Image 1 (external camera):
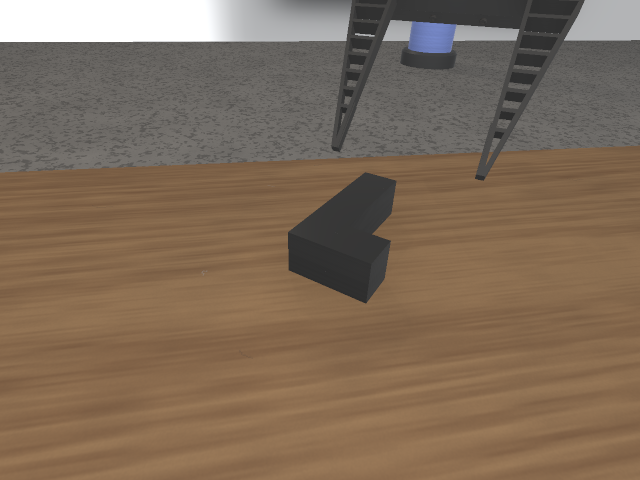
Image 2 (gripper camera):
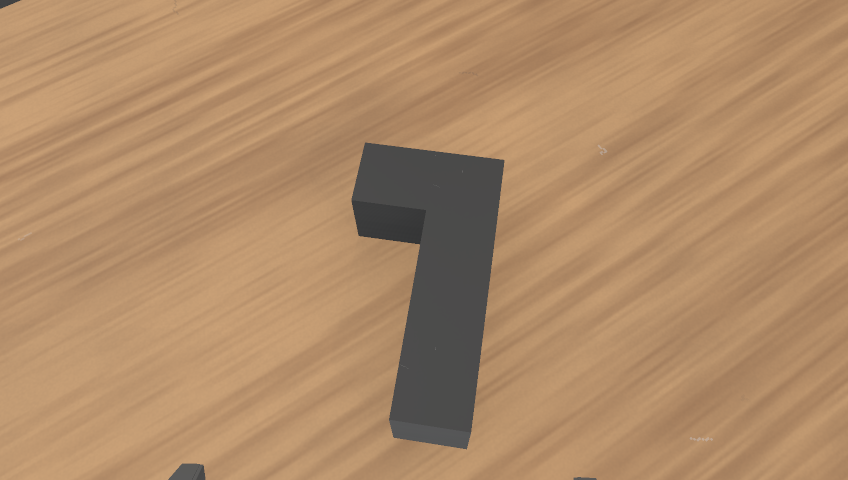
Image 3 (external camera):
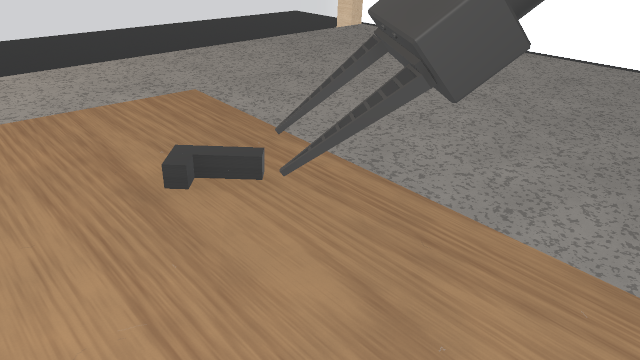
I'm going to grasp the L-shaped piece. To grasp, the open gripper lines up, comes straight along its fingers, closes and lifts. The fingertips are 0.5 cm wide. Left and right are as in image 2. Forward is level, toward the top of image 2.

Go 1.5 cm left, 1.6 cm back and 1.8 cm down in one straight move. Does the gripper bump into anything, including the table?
No.
